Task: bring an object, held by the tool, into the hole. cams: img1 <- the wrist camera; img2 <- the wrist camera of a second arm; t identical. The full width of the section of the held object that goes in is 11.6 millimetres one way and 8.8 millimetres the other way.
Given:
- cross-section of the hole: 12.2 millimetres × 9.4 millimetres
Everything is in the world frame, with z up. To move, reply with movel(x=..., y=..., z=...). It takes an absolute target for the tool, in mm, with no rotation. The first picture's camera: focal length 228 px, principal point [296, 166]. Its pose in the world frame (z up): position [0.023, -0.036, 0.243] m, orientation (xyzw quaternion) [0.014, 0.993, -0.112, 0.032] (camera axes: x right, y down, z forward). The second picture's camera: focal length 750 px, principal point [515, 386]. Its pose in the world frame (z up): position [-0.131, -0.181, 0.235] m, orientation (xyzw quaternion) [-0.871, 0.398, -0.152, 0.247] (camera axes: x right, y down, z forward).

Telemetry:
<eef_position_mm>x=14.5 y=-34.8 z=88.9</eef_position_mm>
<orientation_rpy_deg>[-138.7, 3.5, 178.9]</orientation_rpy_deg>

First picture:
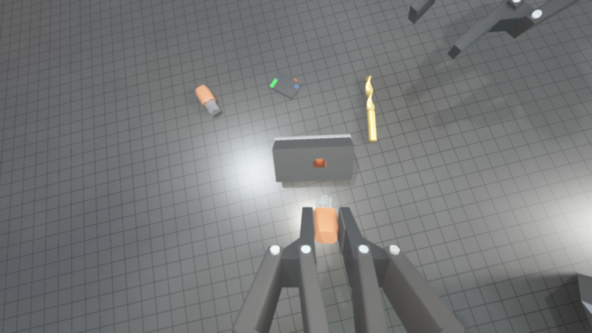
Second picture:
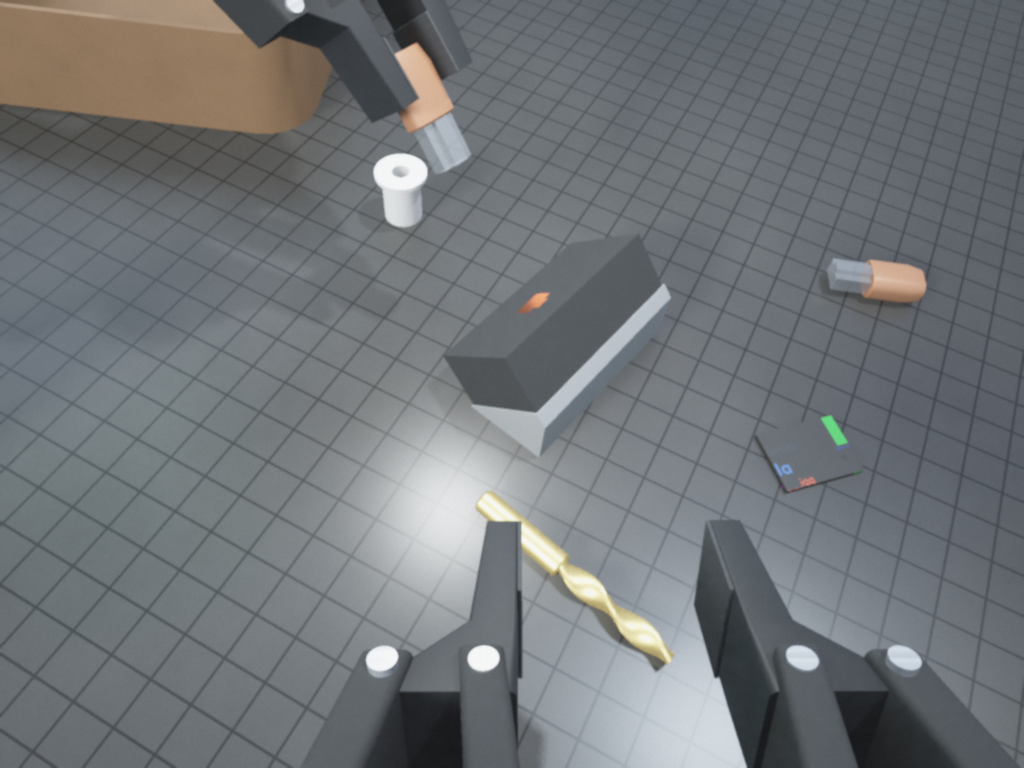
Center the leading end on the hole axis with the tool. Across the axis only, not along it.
movel(x=14.9, y=-36.1, z=90.1)

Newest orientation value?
[-138.7, 3.5, 178.9]

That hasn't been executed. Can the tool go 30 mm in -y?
movel(x=14.5, y=-64.8, z=88.9)
